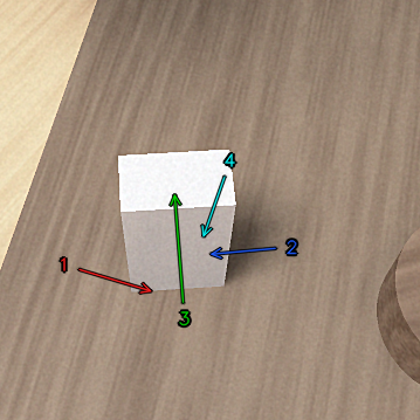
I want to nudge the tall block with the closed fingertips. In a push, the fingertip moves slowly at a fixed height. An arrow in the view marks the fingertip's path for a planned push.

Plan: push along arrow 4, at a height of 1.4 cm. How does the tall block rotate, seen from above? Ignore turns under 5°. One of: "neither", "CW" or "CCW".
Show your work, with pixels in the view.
The push goes from (224, 176) to (203, 235).
In the view, it goes mostly down.
The center of mass is at (176, 227). Projected to the push's height, it's at (176, 249).
The push's line passes right of the center of mass.
Pushing down, right of the center of mass, turns it clockwise.
Answer: CW
